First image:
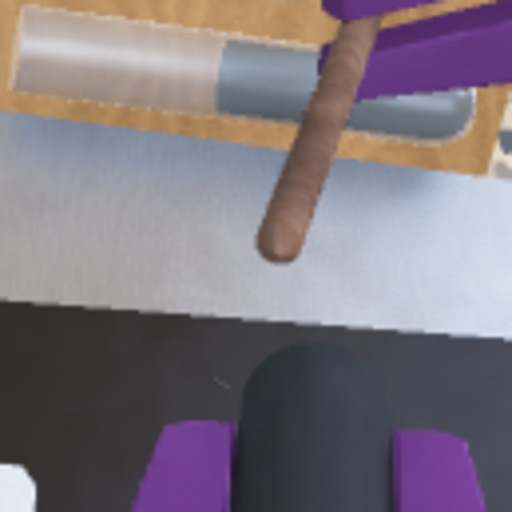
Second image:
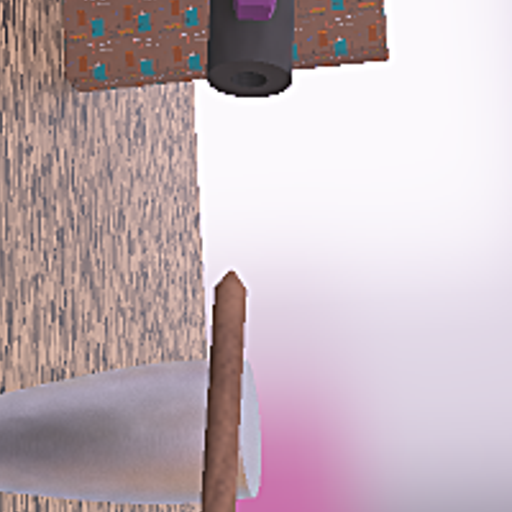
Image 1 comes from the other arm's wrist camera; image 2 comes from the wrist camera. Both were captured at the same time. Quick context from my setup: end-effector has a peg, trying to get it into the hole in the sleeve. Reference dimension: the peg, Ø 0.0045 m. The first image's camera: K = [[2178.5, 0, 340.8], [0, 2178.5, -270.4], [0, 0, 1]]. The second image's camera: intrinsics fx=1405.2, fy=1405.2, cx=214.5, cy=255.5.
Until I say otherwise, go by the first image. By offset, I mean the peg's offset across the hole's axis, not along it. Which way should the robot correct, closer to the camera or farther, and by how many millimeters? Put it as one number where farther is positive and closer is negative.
-1.4 mm

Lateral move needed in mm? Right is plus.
4.5 mm

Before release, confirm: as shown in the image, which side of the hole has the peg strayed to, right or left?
Left

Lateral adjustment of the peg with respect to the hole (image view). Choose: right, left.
Right

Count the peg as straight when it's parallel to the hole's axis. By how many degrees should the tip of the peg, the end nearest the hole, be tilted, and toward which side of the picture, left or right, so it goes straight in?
8° to the right

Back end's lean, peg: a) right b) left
a

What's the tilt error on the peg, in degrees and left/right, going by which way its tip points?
8° left
